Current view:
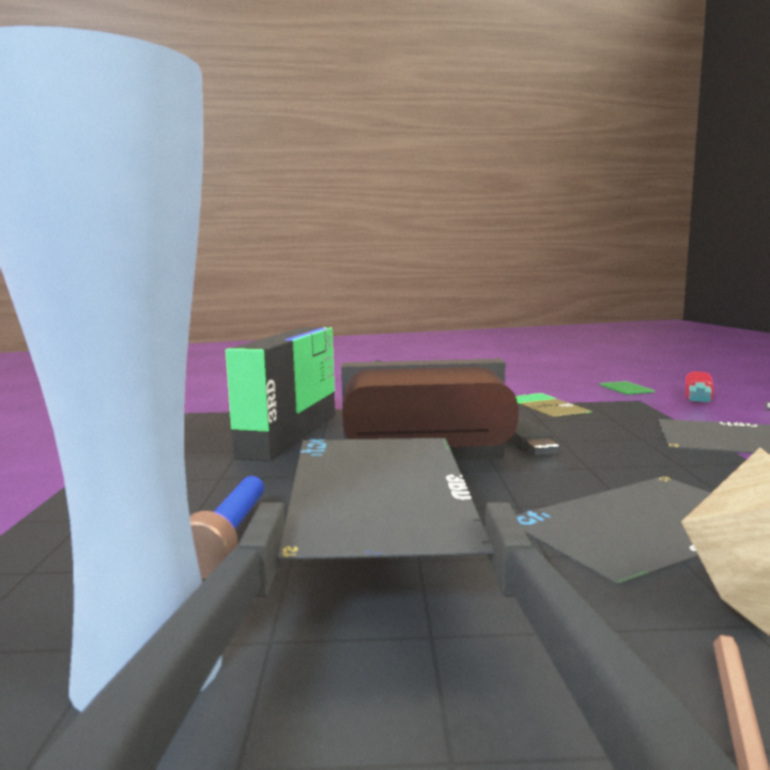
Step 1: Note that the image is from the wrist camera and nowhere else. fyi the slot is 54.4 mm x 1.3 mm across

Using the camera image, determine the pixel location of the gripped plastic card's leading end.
[374, 440]
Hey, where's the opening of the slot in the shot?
[422, 432]
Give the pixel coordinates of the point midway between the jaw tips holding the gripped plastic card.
[385, 525]
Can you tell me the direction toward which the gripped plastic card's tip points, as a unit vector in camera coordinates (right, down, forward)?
[-0.05, -0.25, 0.97]
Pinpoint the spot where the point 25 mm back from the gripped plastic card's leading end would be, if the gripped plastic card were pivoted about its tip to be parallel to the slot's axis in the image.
[374, 461]
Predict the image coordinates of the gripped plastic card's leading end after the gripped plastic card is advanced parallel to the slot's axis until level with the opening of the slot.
[374, 426]
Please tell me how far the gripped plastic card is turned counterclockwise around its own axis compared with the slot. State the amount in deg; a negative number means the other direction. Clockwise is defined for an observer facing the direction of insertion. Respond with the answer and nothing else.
-1
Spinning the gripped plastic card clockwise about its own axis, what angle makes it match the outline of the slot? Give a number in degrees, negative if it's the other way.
-1
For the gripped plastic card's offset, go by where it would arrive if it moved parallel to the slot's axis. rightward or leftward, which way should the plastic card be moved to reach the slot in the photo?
rightward
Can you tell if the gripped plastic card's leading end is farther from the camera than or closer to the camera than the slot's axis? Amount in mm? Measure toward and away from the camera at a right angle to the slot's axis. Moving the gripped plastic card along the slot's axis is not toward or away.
5.2 mm closer
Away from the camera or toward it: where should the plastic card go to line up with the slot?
Away from it
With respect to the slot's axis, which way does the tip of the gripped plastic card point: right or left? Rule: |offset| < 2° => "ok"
ok
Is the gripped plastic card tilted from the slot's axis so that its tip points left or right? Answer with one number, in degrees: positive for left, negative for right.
1
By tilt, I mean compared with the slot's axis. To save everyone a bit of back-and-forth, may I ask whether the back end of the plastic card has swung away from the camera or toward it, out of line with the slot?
Away
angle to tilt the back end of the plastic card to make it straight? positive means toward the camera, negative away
+3°
